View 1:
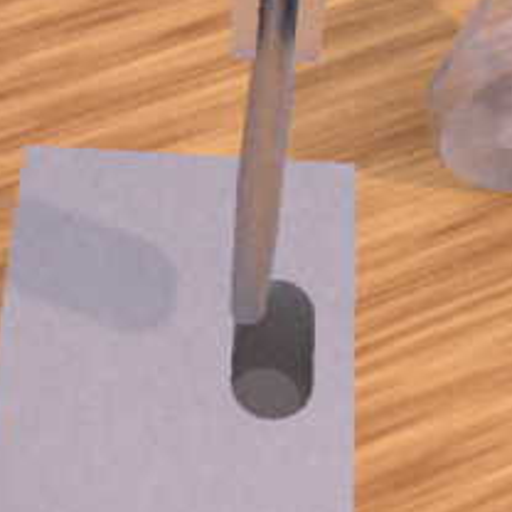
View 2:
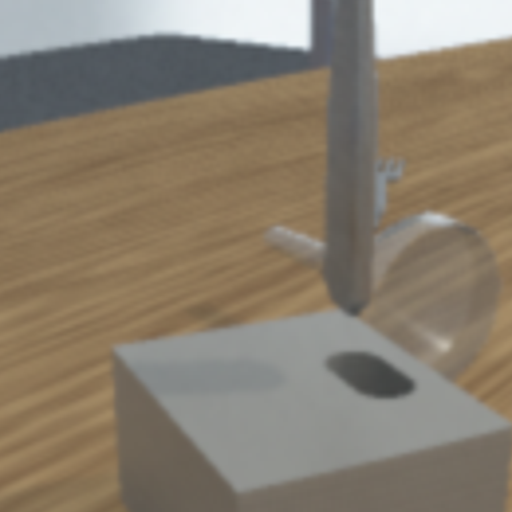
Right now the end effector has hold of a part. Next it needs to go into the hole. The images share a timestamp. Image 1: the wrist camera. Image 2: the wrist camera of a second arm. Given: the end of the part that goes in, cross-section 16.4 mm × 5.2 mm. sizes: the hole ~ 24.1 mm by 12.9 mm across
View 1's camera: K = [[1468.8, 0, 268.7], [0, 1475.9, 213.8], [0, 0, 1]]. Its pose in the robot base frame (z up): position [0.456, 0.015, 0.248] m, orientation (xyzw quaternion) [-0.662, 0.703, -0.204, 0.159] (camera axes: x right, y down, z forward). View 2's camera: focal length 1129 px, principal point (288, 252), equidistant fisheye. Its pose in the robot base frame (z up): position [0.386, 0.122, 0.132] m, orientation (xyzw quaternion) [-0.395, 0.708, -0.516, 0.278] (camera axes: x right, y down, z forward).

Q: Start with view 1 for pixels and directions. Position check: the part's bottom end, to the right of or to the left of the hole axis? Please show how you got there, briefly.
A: Bottom at (252, 286), hole at (273, 347)
Gap along the axis ≈ 13.9 mm
Pushed straight in, it lands at (249, 326)
Its miss has a component of 26.1 px to the left
Scale that way ≈ 6.35 px/mm
Offset = 26.1 / 6.35 = 4.1 mm
Answer: Left
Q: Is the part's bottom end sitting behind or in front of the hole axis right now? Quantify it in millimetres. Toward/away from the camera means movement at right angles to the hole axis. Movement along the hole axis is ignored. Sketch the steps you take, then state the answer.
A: View 1: bottom at (252, 286), hole at (273, 347)
View 2: bottom at (346, 307), hole at (369, 373)
Let g be the gap along the axis, d the offset away from view 1's camera, and s the offset to the right in view 1
s ≈ -4.1 mm
In view 1 it looks 8.6 mm out along the axis: 0.42 g + 0.91 d + 0.02 s = 8.6
In view 2 it looks 13.0 mm out along the axis: 0.91 g + 0.36 d + 0.19 s = 13.0
Solving: g = 13.9 mm, d = 3.1 mm
Answer: Behind, 3.1 mm
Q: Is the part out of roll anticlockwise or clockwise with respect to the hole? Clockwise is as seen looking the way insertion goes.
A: Clockwise
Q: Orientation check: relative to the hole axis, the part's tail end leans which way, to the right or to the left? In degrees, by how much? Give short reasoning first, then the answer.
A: Bottom at (252, 286)
50 mm back along its center line: (268, 96)
If it were straight, that would be at (268, 96)
The difference has a component of 0.0 px to the left
At about 8.31 px/mm, that's 0.0 / 8.31 = 0.0 mm
Its tail end leans asin(0.0 / 50) = 0° that way
Answer: 0°
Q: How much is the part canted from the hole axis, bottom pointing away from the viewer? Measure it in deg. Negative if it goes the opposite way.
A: 0
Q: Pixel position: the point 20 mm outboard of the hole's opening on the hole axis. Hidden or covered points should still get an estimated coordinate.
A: (280, 289)
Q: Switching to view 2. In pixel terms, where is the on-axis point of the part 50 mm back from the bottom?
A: (353, 58)
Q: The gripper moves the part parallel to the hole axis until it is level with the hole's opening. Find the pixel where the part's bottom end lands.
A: (344, 371)
